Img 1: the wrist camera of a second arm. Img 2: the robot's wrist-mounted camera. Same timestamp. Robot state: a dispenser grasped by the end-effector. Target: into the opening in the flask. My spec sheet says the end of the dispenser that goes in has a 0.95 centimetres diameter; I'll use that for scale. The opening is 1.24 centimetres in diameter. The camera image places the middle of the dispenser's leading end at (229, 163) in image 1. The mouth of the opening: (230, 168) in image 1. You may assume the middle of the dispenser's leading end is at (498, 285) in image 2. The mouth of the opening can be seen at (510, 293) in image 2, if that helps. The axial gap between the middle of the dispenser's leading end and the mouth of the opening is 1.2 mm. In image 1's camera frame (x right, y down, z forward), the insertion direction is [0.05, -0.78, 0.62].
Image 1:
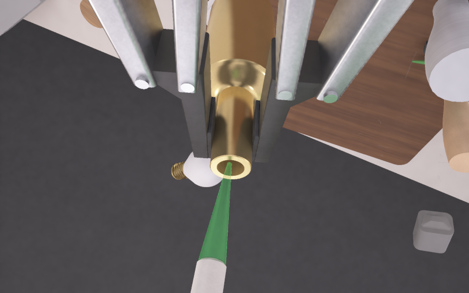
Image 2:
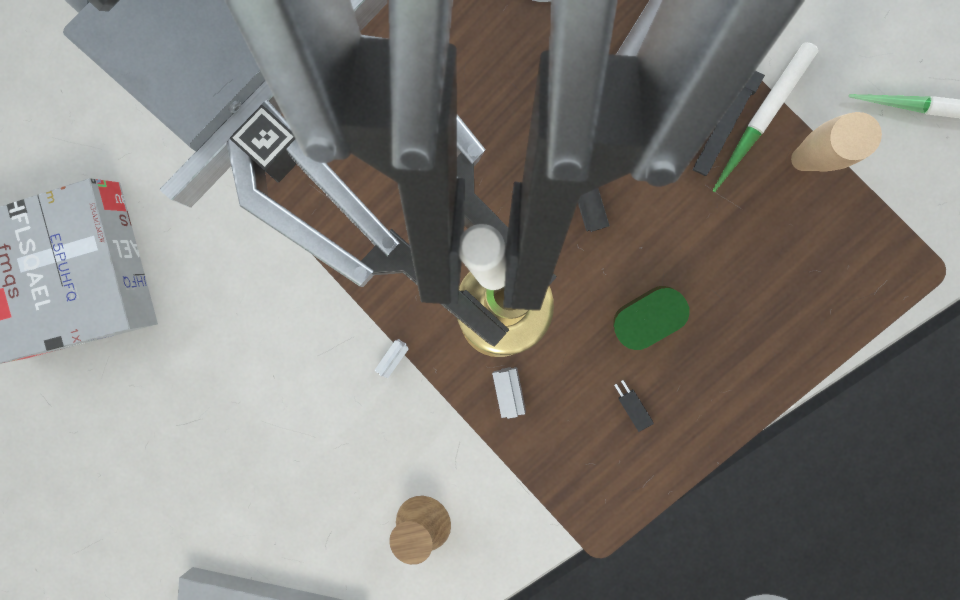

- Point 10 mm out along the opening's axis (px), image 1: (229, 187)
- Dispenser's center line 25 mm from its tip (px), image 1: (220, 215)
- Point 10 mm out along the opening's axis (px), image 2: (511, 290)
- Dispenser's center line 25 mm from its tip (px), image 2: (496, 278)
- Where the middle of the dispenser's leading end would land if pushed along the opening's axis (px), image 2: (498, 285)
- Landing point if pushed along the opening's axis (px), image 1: (229, 161)
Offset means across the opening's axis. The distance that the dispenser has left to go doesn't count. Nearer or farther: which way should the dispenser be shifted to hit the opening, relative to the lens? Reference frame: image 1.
Farther
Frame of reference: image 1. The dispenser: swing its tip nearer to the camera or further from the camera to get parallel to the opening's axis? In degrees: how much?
Nearer, 2 deg
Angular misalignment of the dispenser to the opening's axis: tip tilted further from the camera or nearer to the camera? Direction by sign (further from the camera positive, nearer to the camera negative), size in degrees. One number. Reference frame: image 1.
2
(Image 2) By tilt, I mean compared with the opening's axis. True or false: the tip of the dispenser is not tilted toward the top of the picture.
False
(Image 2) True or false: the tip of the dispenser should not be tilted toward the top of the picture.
True
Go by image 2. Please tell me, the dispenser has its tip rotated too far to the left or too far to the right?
Too far to the right.
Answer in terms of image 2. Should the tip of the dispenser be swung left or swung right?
It should be swung left.
